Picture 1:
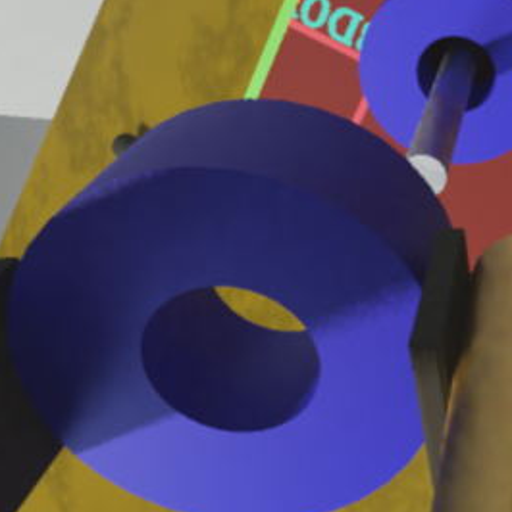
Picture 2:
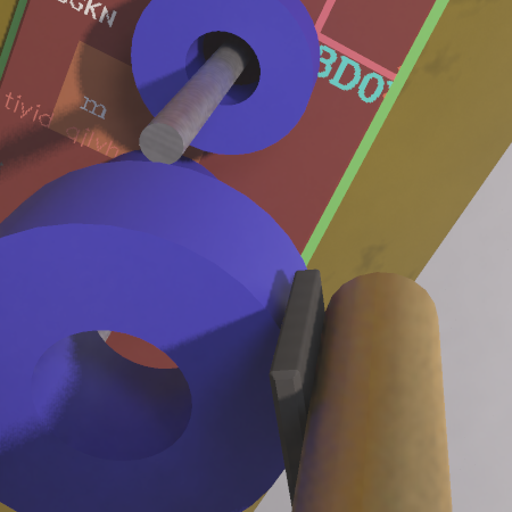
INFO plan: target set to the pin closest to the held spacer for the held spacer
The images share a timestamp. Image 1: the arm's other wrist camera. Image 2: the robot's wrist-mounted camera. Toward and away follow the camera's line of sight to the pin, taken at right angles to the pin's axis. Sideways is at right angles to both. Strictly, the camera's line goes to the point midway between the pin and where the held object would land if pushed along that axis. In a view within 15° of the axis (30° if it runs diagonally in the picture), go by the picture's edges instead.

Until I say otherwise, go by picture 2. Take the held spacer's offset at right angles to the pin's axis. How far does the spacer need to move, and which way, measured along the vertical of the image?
6.8 mm toward the top

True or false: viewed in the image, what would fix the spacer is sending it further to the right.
False
